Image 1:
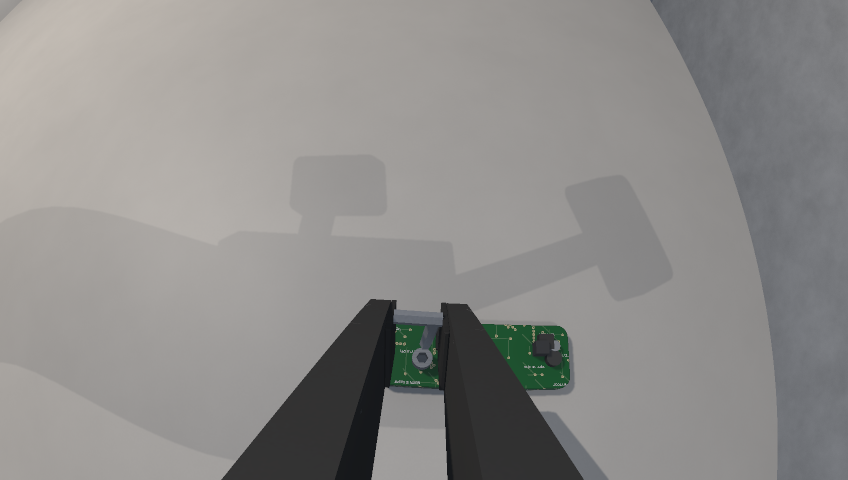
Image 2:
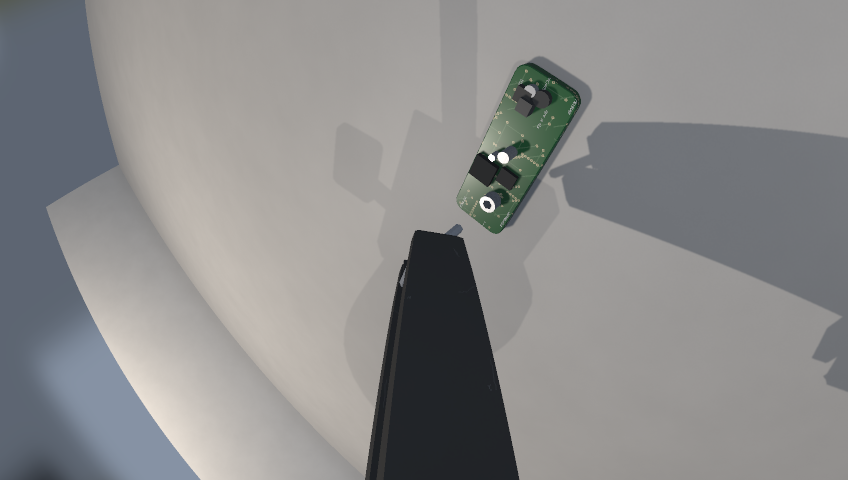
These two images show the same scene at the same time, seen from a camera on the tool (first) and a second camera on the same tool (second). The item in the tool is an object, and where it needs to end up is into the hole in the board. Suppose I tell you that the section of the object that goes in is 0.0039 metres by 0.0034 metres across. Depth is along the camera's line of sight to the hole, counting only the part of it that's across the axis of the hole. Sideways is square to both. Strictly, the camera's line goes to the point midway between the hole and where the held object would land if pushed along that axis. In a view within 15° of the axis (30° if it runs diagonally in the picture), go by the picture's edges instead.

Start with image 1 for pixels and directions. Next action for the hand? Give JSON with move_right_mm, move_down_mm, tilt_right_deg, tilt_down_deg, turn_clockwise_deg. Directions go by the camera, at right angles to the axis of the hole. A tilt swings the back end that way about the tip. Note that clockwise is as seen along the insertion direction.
{"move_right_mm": 0.0, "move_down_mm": 0.3, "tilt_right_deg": -2, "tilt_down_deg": 0, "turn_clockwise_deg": 0}
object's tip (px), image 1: [425, 344]
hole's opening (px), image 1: [422, 357]
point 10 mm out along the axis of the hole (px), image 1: [423, 352]
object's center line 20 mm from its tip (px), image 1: [431, 329]
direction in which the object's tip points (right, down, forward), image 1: [-0.08, 0.46, 0.89]
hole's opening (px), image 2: [487, 204]
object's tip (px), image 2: [459, 227]
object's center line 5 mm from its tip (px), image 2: [452, 233]
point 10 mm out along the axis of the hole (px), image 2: [475, 215]
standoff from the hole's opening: 21.7 mm
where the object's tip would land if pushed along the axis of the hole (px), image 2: [486, 204]
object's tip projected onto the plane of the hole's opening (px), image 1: [422, 356]
